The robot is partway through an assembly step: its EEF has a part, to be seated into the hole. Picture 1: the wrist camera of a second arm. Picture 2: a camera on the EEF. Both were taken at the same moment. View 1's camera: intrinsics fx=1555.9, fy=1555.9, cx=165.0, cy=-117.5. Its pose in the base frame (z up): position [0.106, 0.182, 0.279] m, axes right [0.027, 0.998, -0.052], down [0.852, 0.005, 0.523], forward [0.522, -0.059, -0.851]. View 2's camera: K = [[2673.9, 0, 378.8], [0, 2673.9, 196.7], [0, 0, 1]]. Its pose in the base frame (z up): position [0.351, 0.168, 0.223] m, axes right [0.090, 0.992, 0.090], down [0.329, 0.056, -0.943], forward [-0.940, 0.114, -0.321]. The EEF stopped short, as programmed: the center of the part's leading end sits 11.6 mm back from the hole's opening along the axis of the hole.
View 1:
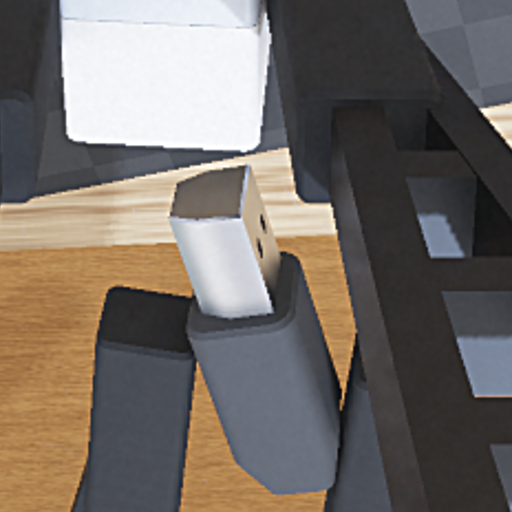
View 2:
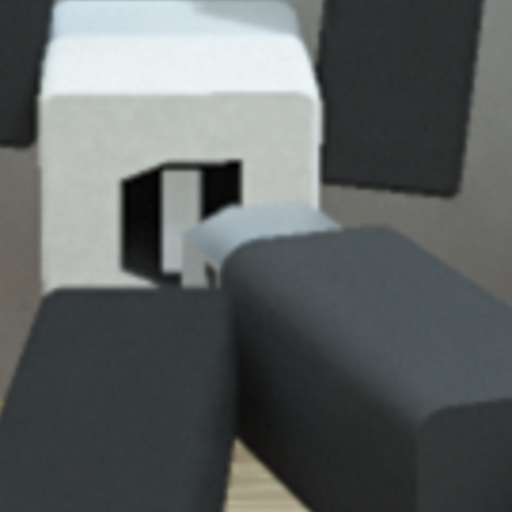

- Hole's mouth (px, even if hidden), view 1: (172, 88)
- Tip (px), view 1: (208, 193)
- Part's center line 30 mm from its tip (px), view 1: (289, 425)
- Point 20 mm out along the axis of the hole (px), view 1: (177, 254)
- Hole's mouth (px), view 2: (180, 225)
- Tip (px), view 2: (242, 273)
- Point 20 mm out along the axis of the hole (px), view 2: (189, 334)
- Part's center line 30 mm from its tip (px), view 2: (443, 439)
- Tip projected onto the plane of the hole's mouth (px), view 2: (234, 214)
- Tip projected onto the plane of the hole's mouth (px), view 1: (207, 94)
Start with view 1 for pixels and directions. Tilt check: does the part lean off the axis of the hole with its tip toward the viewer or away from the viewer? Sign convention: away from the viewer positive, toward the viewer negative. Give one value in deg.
4.2
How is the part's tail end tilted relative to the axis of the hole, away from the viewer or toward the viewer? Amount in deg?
Toward, 4.2 deg
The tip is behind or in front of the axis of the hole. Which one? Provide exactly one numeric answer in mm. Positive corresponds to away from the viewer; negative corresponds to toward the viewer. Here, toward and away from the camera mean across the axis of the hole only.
-1.1
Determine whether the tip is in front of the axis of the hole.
Yes
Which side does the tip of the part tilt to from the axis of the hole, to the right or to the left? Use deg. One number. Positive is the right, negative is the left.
-15.3
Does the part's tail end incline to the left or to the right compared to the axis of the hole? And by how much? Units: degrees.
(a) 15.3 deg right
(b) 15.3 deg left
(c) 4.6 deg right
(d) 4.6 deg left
a
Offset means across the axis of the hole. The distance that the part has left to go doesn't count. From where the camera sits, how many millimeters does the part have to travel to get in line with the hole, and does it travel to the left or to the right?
3.1 mm, to the left
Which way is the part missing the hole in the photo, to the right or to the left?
It's missing it to the right.
